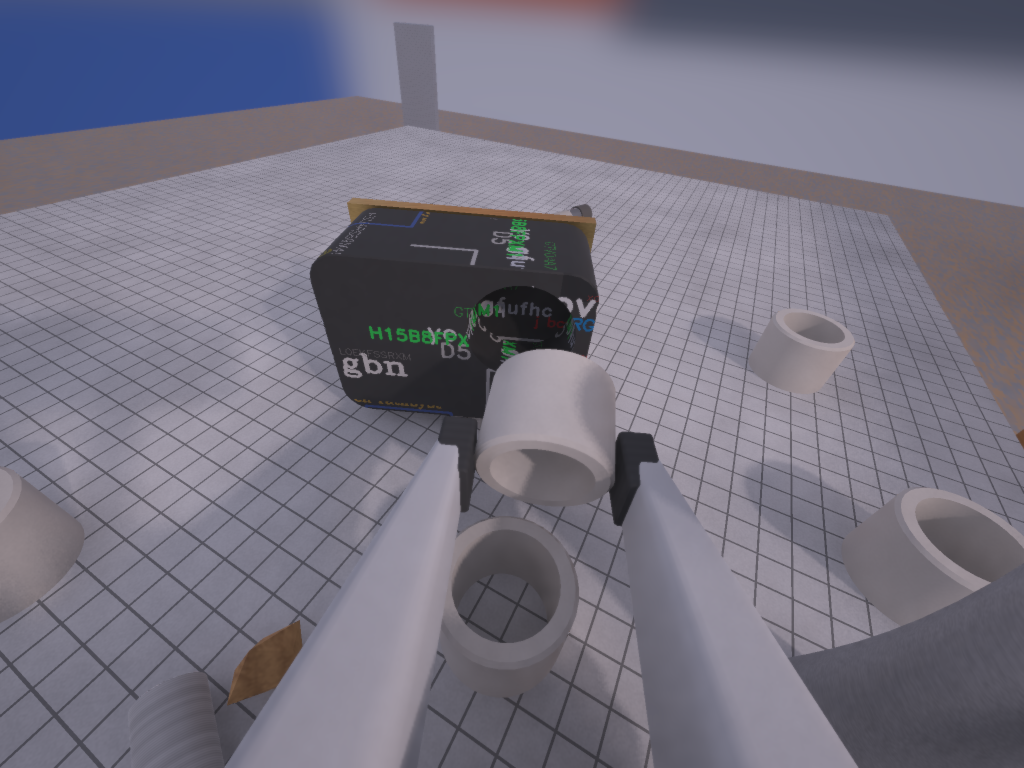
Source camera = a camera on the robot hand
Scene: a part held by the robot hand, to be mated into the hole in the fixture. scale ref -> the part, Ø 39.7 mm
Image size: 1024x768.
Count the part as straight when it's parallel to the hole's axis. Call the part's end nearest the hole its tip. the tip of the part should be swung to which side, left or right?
left
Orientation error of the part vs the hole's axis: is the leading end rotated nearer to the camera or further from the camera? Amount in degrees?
Nearer, 8°
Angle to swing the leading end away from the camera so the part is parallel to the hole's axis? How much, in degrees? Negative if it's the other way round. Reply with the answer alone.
8
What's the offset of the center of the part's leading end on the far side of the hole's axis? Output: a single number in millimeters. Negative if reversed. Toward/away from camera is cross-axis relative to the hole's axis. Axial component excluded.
3.7
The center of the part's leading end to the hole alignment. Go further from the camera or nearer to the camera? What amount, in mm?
Nearer, 3.7 mm
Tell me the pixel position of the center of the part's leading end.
(552, 392)
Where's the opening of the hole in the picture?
(520, 335)
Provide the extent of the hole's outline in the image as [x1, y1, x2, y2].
[466, 285, 576, 377]
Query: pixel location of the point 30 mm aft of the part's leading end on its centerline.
(541, 475)
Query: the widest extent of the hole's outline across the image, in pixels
110 px
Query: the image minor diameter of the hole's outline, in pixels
90 px
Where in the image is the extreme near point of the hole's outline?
(520, 285)
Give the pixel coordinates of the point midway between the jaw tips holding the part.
(544, 446)
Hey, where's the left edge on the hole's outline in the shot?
(466, 334)
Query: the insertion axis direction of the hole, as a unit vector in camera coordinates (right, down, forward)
[0.06, -0.67, 0.74]
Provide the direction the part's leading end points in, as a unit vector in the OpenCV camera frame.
[0.17, -0.76, 0.63]
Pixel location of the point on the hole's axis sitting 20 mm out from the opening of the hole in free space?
(517, 370)
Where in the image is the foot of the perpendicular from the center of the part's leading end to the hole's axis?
(516, 383)
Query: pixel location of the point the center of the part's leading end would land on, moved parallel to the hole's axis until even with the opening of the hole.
(551, 344)
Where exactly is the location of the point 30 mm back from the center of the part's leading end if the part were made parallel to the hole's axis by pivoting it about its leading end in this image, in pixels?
(554, 468)
